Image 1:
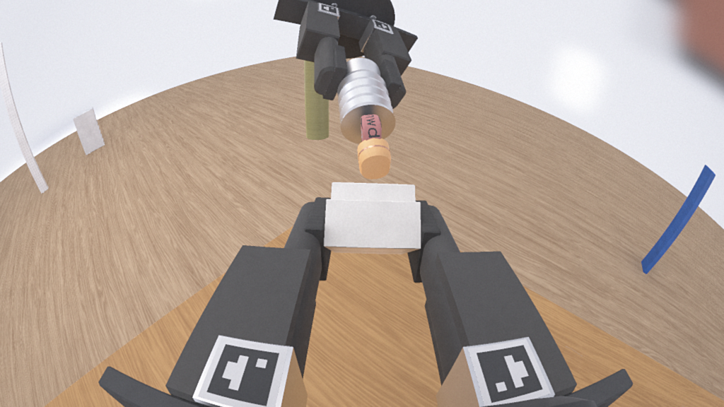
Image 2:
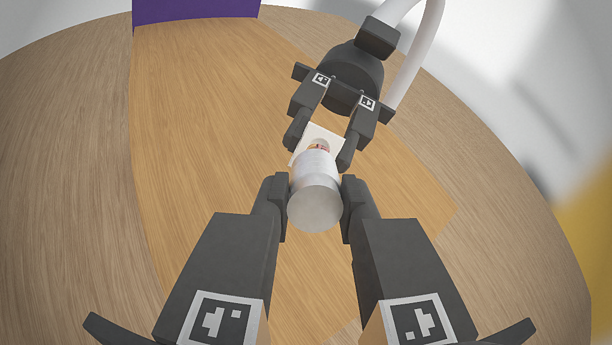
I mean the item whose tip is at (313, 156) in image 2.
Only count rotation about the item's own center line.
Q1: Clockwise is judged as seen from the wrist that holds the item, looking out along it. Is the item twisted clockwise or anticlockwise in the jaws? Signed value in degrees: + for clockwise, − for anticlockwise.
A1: 25

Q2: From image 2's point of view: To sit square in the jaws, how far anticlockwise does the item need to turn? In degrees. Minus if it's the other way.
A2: 25

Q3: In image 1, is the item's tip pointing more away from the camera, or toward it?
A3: toward

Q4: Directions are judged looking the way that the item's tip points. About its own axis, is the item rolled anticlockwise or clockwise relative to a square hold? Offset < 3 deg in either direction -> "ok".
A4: clockwise

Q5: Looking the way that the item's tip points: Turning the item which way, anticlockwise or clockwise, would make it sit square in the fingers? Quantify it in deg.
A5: anticlockwise, 25 deg
